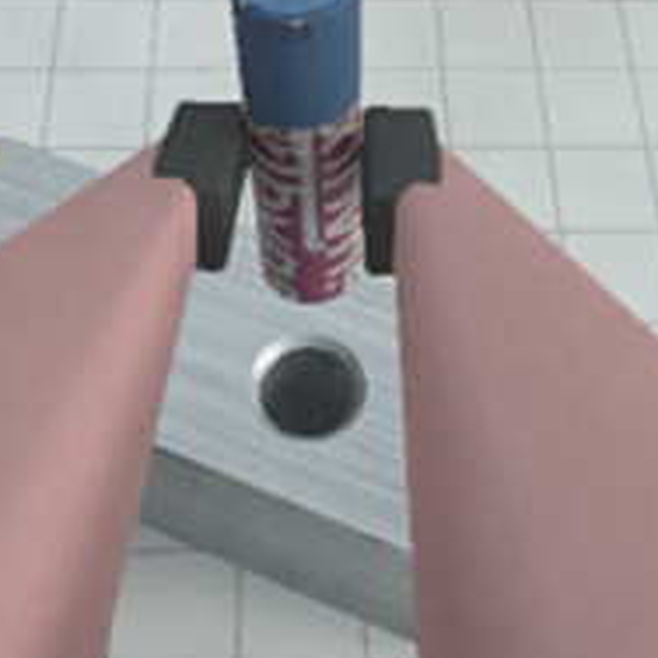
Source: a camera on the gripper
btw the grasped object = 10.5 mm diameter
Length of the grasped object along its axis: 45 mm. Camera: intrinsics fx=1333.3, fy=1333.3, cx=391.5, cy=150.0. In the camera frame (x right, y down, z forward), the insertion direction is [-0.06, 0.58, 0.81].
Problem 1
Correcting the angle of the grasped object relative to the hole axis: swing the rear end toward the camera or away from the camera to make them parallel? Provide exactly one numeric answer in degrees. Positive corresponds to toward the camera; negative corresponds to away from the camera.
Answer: 0.7
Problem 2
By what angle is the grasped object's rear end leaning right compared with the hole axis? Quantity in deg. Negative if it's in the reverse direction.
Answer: -2.1
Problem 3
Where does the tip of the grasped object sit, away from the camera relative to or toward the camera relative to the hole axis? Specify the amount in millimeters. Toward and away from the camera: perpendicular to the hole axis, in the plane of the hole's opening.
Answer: Toward, 0.5 mm
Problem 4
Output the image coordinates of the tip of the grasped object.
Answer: (311, 262)
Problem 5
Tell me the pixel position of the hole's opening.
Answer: (307, 386)
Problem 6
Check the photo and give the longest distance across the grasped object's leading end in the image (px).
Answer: 96 px
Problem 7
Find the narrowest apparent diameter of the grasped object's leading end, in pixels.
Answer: 82 px
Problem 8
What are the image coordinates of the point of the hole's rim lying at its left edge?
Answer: (258, 386)
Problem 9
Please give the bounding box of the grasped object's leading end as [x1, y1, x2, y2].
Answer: [262, 222, 359, 304]
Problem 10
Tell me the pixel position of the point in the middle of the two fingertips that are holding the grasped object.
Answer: (304, 140)
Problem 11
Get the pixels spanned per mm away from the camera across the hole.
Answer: 7.4
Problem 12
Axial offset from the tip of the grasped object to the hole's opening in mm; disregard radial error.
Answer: 31.2 mm
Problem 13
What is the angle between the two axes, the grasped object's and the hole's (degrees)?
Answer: 2.2°
